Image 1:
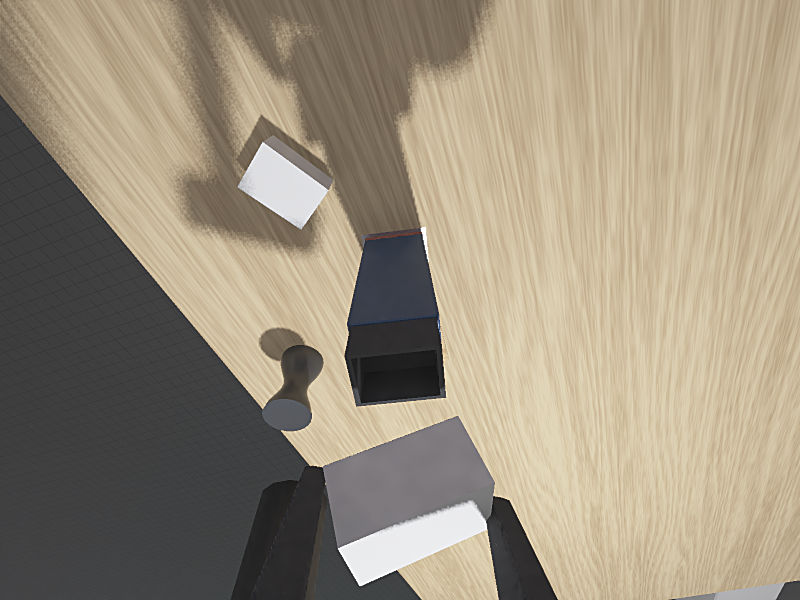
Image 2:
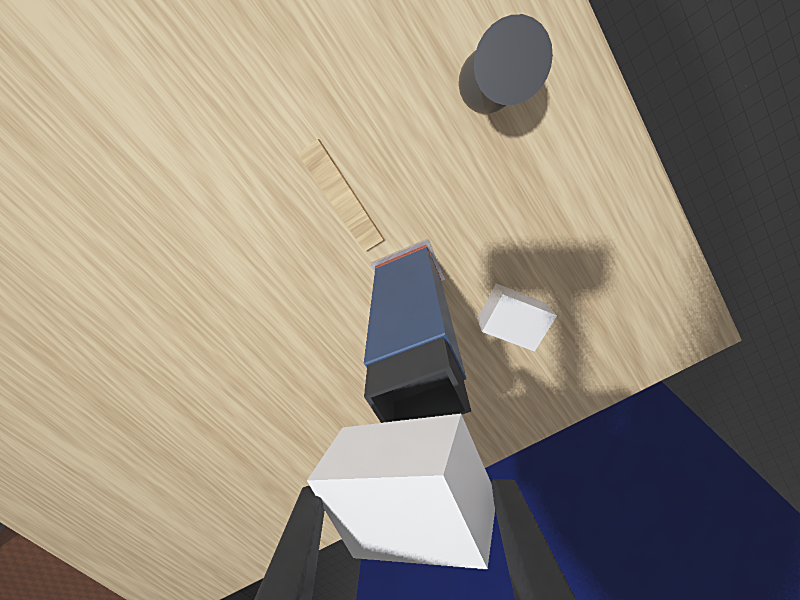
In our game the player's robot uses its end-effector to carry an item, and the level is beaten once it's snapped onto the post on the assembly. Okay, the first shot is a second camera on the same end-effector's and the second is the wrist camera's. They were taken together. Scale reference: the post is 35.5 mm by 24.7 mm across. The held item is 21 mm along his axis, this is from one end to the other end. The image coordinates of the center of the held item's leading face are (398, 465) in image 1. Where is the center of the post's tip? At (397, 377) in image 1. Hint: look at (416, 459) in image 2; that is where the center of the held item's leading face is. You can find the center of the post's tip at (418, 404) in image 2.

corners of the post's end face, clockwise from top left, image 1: (344, 356), (442, 345), (446, 397), (356, 406)
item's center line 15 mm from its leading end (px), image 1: (415, 514)
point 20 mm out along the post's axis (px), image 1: (397, 417)
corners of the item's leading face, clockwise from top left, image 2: (342, 426), (461, 412), (496, 495), (380, 496)
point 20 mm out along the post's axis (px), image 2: (421, 445)
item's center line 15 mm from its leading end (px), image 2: (400, 501)
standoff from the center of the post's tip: 31.8 mm
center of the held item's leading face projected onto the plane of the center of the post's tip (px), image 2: (412, 389)
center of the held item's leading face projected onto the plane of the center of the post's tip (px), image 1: (397, 394)

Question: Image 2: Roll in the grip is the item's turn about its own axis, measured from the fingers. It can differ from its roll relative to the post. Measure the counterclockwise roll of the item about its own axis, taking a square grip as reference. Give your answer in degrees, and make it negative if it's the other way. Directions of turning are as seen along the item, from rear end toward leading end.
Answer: +22

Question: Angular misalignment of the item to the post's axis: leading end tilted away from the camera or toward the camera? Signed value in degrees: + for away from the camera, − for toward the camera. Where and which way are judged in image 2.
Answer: +4

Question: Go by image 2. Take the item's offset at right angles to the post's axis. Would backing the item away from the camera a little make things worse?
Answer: No

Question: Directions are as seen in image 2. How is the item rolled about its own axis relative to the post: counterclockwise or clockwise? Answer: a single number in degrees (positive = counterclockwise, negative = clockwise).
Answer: +1

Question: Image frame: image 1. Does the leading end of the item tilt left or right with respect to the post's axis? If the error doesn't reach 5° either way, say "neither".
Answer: left
